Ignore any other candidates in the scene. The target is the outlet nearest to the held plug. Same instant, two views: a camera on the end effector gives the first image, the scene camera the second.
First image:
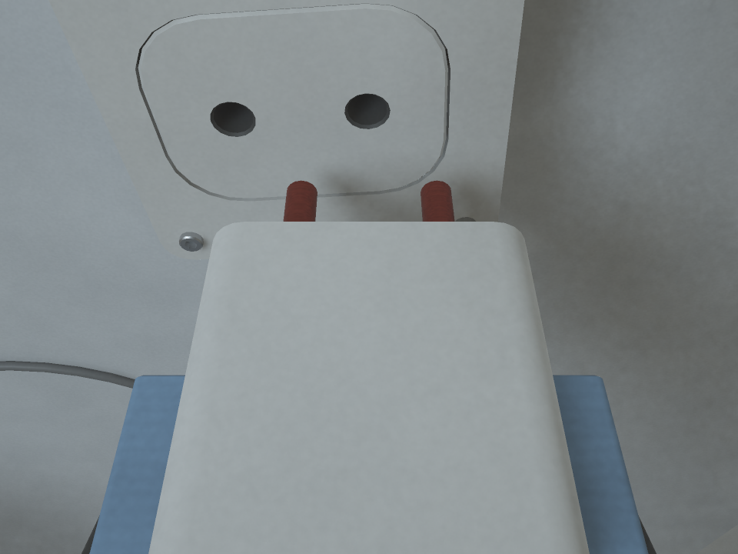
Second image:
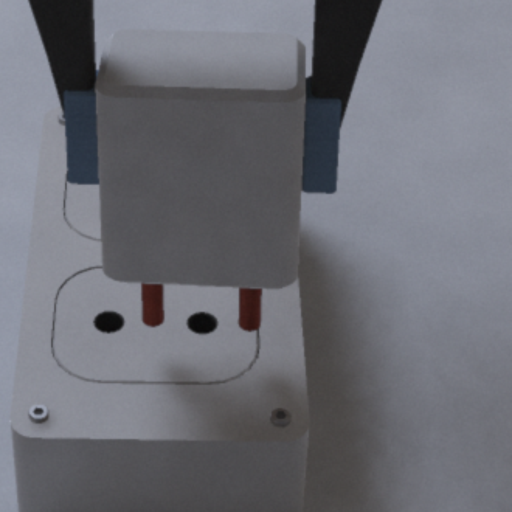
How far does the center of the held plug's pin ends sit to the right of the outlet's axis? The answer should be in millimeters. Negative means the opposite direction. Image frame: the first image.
10
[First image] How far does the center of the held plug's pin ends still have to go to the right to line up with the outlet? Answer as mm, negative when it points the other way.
-10
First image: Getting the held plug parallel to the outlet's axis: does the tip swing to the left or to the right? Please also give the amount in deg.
Left, 1 deg
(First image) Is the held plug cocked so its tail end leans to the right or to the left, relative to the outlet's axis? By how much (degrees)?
Left, 1 deg
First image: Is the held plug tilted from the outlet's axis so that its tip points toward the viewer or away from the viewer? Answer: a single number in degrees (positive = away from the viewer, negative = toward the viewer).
6
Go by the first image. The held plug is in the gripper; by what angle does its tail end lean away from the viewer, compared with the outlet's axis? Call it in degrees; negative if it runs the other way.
-6
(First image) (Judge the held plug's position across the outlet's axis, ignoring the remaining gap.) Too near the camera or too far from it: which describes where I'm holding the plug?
Too far from it.
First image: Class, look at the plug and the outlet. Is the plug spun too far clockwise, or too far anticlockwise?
clockwise
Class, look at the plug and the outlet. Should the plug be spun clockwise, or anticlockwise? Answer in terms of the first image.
anticlockwise
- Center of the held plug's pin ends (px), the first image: (369, 190)
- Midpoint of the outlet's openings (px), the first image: (300, 115)
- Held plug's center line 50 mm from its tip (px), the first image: (369, 532)
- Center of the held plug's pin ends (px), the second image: (201, 323)
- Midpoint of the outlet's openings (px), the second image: (155, 322)
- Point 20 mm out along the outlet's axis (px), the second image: (155, 250)
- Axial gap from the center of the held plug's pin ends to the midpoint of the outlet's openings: 8 mm
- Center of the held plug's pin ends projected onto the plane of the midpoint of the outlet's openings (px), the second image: (200, 351)
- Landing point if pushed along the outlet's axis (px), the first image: (368, 152)
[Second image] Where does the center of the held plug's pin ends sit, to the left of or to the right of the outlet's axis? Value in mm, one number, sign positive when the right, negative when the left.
9
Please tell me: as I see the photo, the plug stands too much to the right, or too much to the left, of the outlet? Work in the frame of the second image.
Too much to the right
